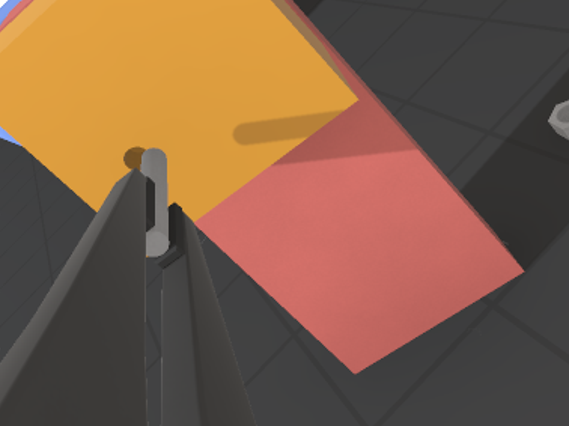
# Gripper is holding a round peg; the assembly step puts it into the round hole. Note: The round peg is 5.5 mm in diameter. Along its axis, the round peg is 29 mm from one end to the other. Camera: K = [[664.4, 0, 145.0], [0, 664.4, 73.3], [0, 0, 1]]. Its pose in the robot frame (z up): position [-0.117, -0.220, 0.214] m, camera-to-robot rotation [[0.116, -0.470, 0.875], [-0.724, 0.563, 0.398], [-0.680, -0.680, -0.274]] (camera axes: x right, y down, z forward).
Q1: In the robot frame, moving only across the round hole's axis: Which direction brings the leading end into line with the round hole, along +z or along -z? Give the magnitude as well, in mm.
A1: 0 mm
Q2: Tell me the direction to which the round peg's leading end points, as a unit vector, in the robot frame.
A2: [0.99, 0.14, 0.00]
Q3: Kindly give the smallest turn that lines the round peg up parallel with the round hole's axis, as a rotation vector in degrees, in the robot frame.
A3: [0, 0, 0]
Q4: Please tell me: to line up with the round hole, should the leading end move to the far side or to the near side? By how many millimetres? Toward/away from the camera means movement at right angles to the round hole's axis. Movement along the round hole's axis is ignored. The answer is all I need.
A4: 3 mm to the far side
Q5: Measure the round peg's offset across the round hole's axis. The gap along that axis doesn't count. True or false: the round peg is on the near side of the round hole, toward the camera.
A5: True
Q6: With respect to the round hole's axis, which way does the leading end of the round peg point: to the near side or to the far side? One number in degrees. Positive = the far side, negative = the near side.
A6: 0.1
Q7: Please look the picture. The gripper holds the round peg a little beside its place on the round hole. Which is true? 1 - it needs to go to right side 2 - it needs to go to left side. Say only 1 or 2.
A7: 2
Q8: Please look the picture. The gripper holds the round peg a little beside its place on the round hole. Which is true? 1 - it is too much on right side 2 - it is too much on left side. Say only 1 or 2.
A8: 1
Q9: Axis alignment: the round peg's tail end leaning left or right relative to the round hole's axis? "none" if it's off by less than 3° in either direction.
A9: none
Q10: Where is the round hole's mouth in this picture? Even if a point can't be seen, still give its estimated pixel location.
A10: (137, 159)
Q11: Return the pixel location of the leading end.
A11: (154, 159)
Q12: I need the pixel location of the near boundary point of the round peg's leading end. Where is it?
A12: (154, 147)
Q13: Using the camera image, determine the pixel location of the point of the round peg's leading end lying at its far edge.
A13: (153, 170)
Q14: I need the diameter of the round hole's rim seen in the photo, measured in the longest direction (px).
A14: 27
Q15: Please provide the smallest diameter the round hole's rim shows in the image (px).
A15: 24
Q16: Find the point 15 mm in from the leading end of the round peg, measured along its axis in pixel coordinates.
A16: (153, 197)
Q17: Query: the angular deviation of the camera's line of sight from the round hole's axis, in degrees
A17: 30.2
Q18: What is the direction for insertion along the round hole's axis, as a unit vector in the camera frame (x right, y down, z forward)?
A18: [0.02, -0.39, 0.92]
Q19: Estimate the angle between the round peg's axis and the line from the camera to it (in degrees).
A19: 30.1
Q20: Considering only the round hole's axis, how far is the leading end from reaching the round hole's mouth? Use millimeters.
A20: 6 mm
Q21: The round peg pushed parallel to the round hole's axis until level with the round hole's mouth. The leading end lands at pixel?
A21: (154, 146)
